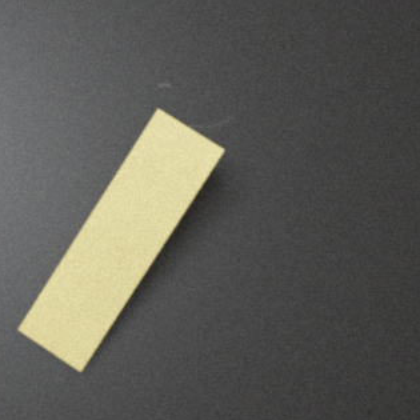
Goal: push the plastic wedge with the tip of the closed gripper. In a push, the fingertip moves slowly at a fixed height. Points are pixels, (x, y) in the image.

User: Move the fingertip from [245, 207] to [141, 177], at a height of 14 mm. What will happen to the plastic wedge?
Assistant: It slides, and turns counterclockwise by about 25° (seen from above).
